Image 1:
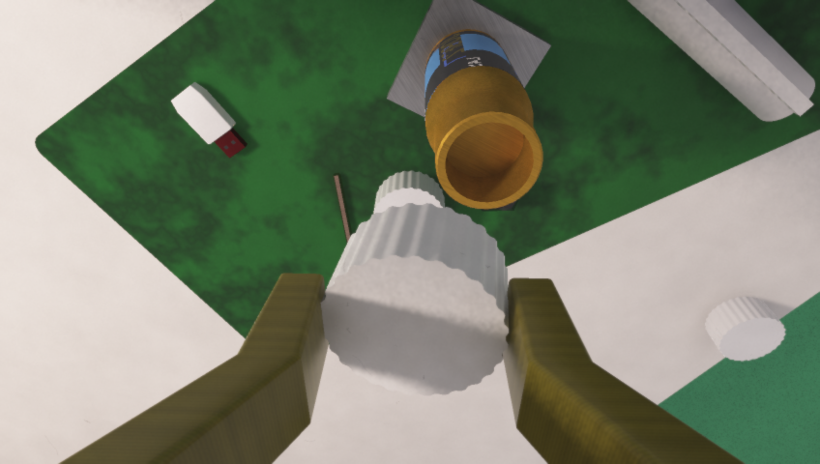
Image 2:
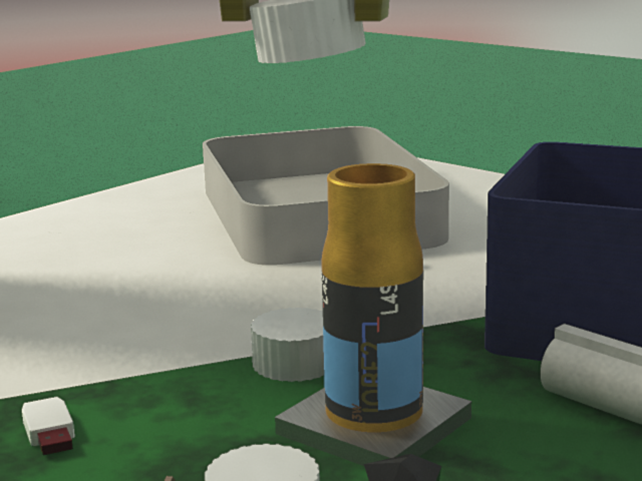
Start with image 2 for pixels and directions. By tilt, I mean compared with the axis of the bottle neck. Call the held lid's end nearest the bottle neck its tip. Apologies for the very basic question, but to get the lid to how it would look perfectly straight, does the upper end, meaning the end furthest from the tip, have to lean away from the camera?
No

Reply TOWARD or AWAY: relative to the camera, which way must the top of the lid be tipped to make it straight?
TOWARD

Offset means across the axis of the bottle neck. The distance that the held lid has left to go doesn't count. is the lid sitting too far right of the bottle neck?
no

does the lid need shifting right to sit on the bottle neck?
yes

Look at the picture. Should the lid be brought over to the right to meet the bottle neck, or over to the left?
right

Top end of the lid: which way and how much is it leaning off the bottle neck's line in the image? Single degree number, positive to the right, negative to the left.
-7°

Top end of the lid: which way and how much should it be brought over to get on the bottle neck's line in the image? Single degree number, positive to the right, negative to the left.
7°

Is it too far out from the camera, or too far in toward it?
Too far in toward the camera, 3 mm.

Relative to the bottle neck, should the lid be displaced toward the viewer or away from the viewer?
Away from the viewer

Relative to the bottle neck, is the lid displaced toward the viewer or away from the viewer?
Toward the viewer
